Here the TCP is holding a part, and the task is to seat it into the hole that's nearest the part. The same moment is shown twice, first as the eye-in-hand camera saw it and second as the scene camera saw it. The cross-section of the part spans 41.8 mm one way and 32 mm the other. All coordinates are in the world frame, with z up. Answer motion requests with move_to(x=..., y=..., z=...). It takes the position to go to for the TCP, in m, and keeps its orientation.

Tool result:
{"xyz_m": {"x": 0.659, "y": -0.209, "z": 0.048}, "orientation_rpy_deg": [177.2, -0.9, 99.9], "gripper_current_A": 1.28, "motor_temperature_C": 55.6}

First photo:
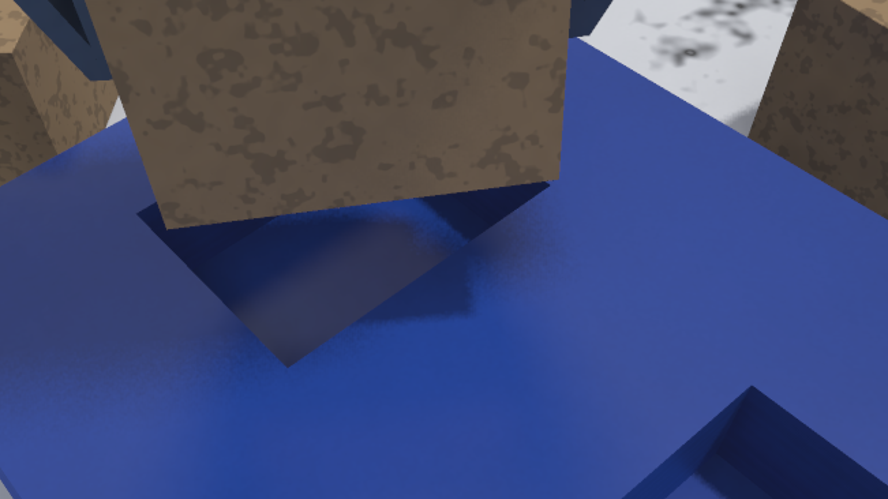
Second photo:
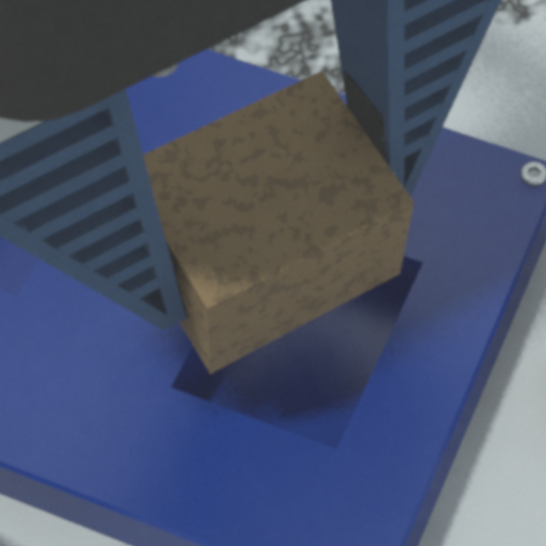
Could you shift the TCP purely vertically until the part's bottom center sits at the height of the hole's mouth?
move_to(x=0.659, y=-0.209, z=0.029)
